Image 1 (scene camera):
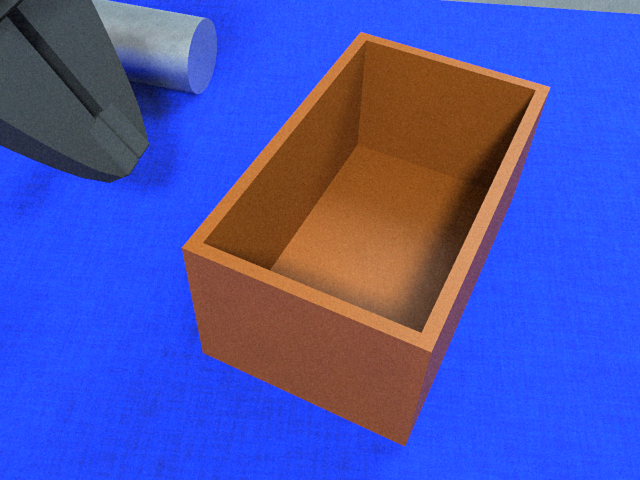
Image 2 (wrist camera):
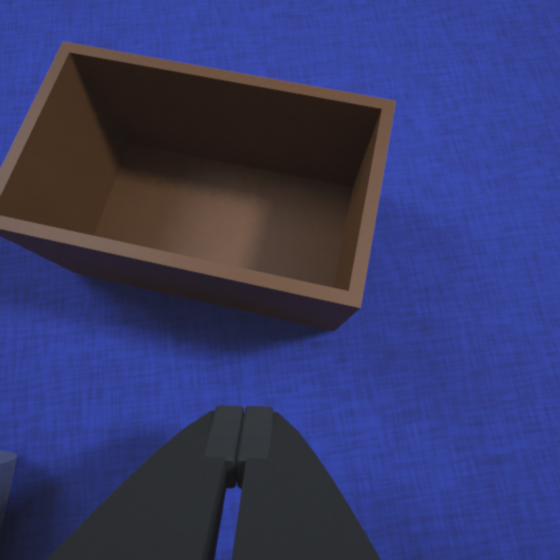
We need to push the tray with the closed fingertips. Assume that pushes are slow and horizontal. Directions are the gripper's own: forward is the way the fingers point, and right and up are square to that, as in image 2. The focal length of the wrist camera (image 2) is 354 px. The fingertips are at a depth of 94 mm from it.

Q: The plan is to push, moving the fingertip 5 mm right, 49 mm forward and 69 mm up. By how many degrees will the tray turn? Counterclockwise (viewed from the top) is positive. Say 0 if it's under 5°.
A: 34

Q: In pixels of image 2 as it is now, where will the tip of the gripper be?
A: (273, 145)

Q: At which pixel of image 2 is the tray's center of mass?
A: (213, 206)

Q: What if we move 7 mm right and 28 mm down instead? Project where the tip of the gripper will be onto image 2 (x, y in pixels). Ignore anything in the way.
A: (272, 495)
